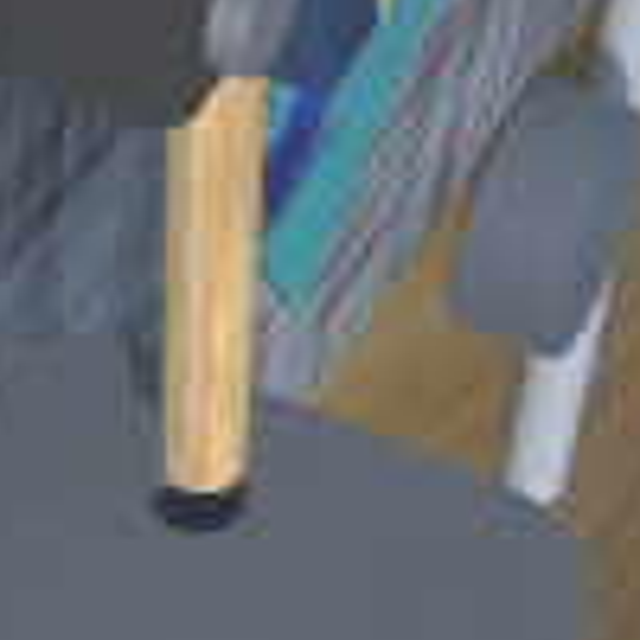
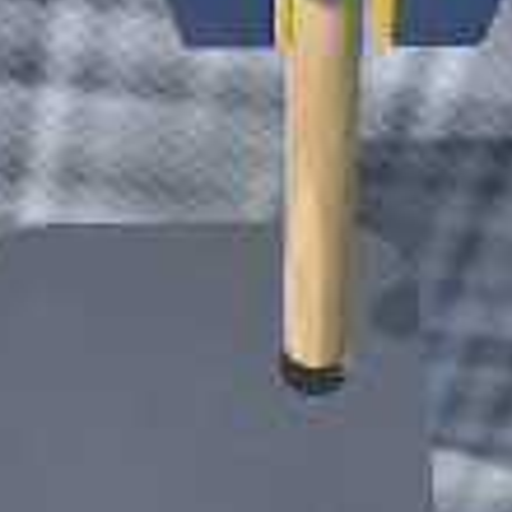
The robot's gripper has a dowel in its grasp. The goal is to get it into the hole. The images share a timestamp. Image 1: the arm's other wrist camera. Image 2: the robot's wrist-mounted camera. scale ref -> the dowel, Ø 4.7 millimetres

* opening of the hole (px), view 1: (198, 492)
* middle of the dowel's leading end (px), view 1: (201, 457)
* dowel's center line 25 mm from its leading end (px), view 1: (214, 134)
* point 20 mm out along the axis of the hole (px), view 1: (208, 247)
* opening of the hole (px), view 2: (315, 366)
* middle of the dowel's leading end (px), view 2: (316, 341)
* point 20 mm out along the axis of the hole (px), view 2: (320, 188)
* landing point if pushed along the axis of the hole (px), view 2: (315, 367)
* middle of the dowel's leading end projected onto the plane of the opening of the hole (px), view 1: (200, 493)
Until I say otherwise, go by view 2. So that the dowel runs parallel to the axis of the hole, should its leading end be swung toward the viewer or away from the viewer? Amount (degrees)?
0.0 deg
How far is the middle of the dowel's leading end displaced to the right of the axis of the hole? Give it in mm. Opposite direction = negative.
0.0
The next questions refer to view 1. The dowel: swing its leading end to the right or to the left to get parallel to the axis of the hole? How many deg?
0.0 deg
